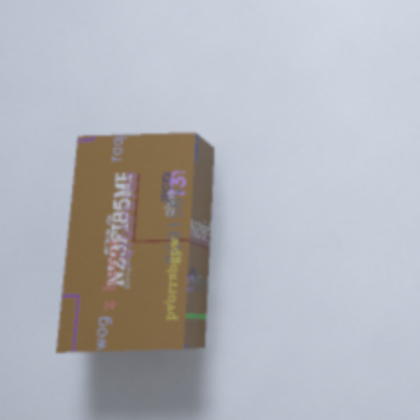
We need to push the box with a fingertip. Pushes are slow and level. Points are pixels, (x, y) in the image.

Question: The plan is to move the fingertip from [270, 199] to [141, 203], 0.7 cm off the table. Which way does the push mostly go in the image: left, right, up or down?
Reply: left

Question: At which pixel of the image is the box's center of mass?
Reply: [141, 242]

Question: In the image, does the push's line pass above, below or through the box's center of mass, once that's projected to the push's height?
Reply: Above it

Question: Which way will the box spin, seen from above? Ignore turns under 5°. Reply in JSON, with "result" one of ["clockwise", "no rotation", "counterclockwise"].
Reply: {"result": "counterclockwise"}
